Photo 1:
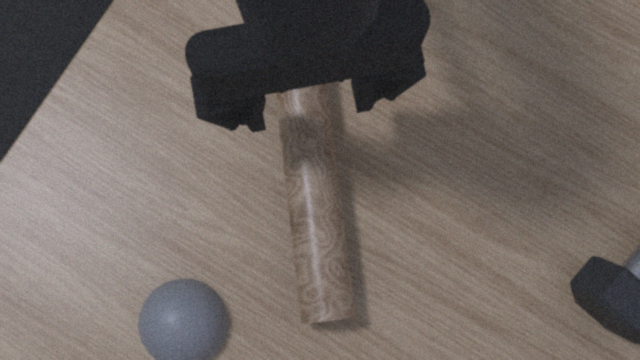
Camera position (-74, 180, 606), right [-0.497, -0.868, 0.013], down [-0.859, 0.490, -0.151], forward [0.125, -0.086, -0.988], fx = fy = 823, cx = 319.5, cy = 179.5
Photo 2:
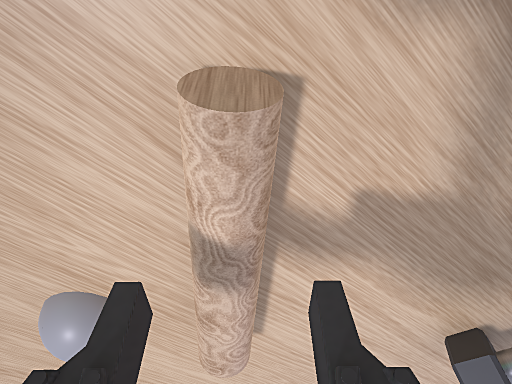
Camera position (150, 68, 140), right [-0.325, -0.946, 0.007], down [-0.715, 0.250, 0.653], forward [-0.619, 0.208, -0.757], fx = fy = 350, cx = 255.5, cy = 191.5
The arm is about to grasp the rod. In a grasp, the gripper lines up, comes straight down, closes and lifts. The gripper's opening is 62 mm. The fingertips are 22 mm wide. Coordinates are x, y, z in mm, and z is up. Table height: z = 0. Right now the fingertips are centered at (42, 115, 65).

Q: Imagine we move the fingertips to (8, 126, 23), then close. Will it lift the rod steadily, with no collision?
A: Yes

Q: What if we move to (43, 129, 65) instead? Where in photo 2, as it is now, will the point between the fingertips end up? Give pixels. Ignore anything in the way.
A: (196, 304)

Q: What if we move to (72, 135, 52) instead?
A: (149, 233)

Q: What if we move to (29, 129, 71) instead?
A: (207, 335)

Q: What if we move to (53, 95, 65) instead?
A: (269, 271)
